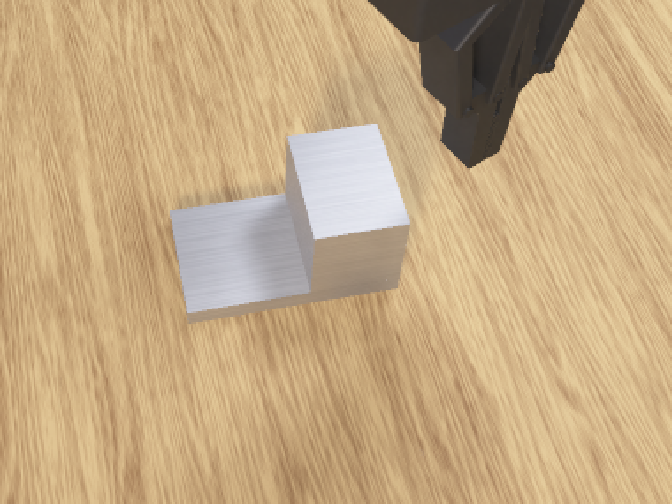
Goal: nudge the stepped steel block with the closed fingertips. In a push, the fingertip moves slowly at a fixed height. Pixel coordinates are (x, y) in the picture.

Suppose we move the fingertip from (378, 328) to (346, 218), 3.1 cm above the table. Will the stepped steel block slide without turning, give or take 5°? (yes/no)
no
